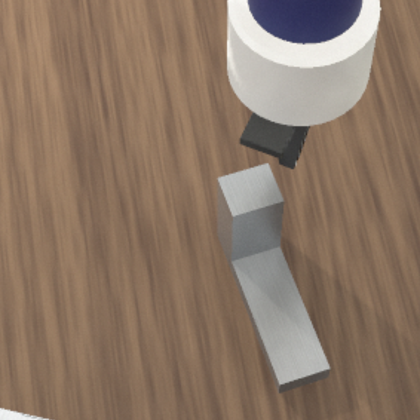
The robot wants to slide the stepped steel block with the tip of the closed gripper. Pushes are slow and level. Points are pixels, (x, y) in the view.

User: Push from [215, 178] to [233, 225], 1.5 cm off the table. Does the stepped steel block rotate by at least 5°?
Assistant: No
